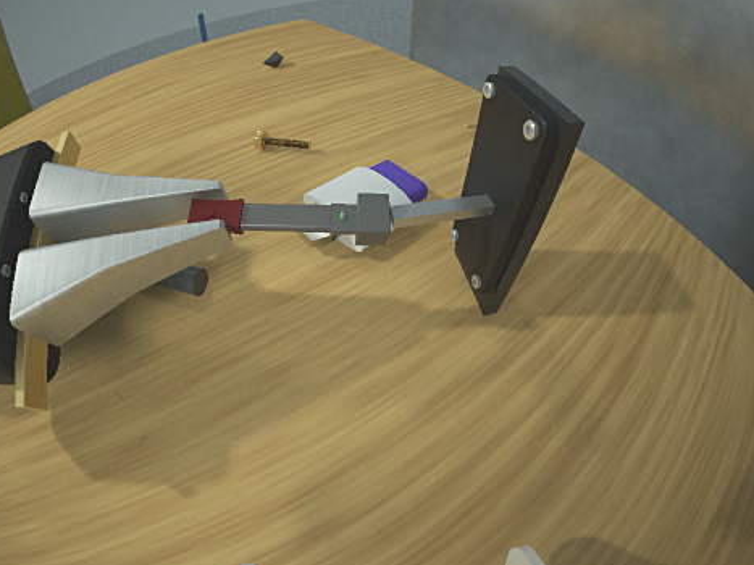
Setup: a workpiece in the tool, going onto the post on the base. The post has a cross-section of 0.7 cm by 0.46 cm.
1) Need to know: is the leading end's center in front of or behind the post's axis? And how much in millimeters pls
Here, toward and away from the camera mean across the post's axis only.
Unclear from this view: somewhere between 9 mm in front and 3 mm behind. I'd look again from closer, or from another side.

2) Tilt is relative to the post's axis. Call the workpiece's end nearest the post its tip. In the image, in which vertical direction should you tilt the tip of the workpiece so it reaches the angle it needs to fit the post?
Up

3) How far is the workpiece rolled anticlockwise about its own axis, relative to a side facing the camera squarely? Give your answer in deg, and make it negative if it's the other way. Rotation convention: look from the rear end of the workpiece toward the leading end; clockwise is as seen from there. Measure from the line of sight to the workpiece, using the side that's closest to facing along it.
26

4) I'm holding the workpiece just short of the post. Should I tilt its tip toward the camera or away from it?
Away from the camera.

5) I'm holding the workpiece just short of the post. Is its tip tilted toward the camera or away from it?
Toward the camera.

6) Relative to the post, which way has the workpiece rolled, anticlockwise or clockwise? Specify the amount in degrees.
20° clockwise

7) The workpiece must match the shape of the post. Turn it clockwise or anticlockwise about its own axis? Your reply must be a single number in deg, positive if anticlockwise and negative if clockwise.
20
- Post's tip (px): (391, 217)
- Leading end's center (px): (387, 220)
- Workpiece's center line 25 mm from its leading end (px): (318, 218)
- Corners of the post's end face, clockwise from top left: (389, 206), (394, 219), (393, 228), (388, 215)
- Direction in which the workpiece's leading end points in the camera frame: [1.00, 0.02, 0.06]
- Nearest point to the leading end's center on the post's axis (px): (386, 217)
